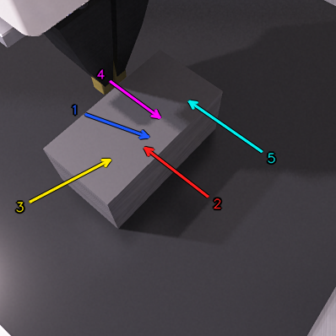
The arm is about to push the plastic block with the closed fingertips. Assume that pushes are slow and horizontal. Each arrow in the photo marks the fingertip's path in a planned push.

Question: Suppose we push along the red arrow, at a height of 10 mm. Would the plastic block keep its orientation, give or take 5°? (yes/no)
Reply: yes
